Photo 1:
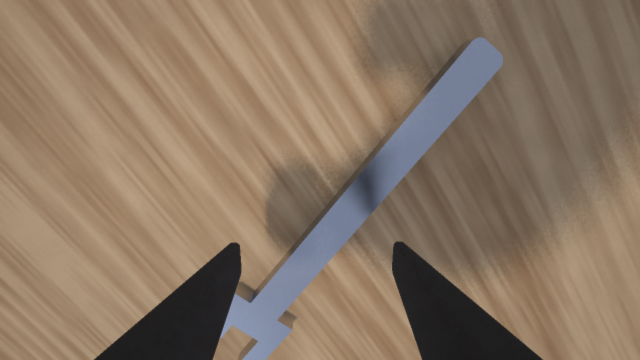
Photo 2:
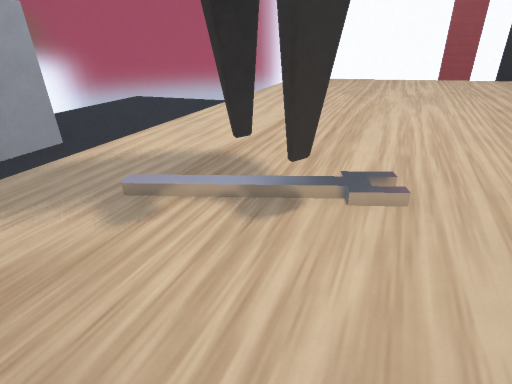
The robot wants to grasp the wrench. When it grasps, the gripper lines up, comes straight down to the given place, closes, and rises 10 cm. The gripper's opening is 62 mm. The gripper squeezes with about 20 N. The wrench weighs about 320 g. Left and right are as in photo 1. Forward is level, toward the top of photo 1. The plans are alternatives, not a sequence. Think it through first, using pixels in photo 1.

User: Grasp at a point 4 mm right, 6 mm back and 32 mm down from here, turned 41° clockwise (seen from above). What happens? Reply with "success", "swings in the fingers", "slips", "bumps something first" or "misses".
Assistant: Open fingertips: (277, 197) and (369, 270)
Their height above the table: 6 mm
Way in: clear.
The fingers overlap it by 4 mm from their tips.
Width at the pads: 17 mm
Once gripped, the pads press on it head-on.
Weight: about 320 g
Center of mass: (327, 234), 1 mm horizontally from the middle of where it's gripped
The pads can hold that.
Answer: success

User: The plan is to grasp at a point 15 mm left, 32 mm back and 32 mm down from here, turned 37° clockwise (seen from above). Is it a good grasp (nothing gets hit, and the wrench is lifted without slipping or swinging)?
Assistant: Open fingertips: (239, 250) and (336, 310)
Their height above the table: 6 mm
Way in: clear.
The fingers overlap it by 4 mm from their tips.
Width at the pads: 16 mm
Once gripped, the pads press on it head-on.
Weight: about 320 g
Center of mass: (327, 234), 33 mm horizontally from the middle of where it's gripped
The pads can hold that.
Answer: Yes

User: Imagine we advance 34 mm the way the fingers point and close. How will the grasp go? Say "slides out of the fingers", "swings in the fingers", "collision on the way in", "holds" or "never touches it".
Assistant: Open fingertips: (255, 223) and (377, 222)
Their height above the table: 4 mm
Way in: clear.
The fingers overlap it by 6 mm from their tips.
They meet a corner or a slope.
That's too steep for friction to hold.
Answer: slides out of the fingers
